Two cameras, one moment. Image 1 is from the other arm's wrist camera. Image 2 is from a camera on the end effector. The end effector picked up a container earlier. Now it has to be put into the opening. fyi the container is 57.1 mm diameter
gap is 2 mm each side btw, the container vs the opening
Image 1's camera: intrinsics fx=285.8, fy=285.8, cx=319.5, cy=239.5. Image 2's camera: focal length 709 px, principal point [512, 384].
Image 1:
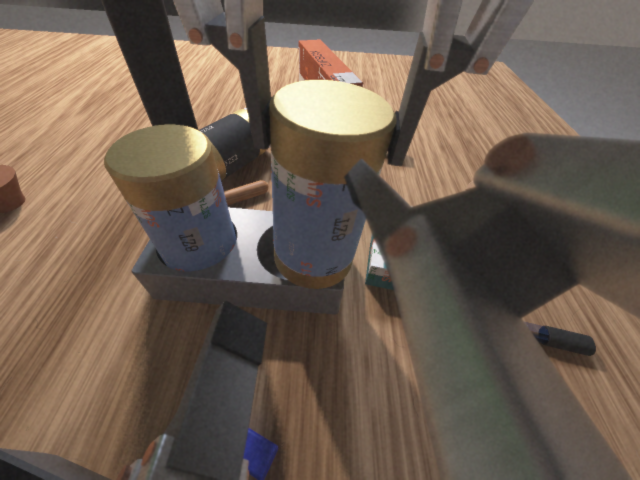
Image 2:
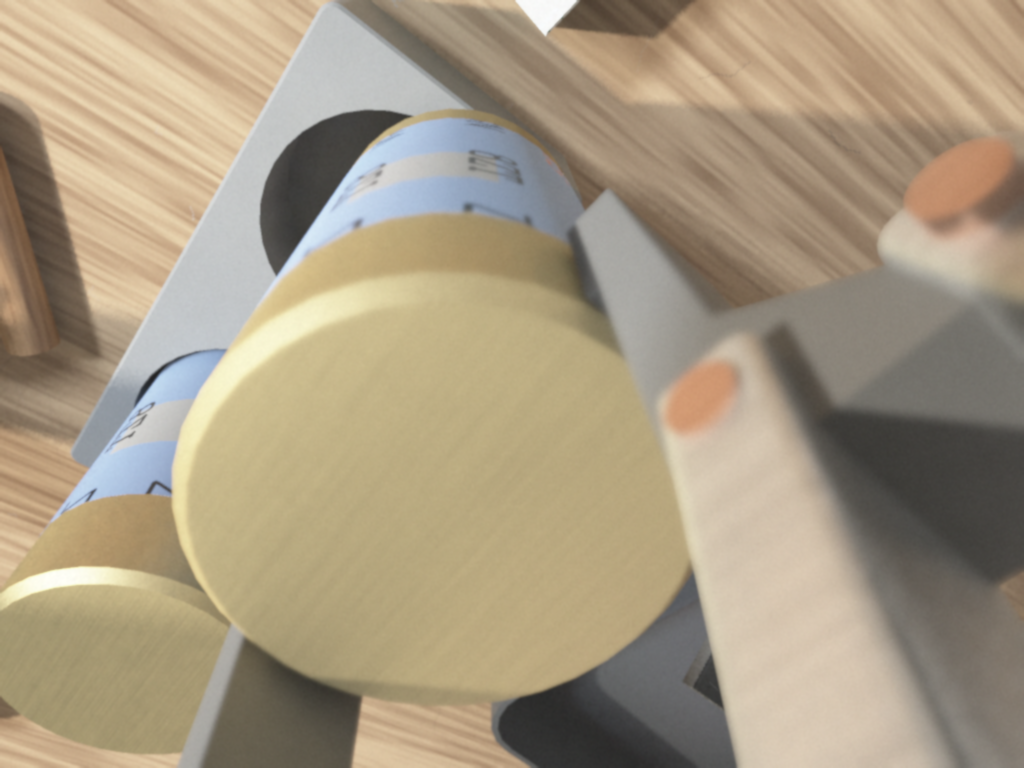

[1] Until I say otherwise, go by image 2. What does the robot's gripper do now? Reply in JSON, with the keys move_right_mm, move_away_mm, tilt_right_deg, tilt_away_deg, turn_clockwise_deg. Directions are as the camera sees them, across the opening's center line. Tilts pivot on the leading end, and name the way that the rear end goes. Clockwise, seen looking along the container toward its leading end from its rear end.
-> {"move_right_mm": -17.9, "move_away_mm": 8.1, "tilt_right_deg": 0, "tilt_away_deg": 3, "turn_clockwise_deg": 0}
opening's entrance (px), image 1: [296, 247]
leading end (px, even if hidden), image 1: [313, 256]
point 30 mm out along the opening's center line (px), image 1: [295, 220]
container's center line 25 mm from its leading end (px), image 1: [316, 234]
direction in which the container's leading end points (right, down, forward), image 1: [-0.10, 0.65, 0.75]
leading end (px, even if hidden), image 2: [459, 232]
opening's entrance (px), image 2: [383, 236]
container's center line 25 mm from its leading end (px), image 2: [458, 266]
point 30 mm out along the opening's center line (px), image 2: [368, 284]
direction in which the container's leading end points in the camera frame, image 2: [-0.06, -0.48, 0.88]
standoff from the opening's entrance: 7.2 mm
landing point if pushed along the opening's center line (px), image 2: [459, 222]
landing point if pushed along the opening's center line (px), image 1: [313, 262]
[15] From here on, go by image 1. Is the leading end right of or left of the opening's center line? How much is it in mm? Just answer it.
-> 13.2 mm right
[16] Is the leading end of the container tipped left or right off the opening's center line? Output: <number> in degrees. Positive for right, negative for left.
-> -3.0
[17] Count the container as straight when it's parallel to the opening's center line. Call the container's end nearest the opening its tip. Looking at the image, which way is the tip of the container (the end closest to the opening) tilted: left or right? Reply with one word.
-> left
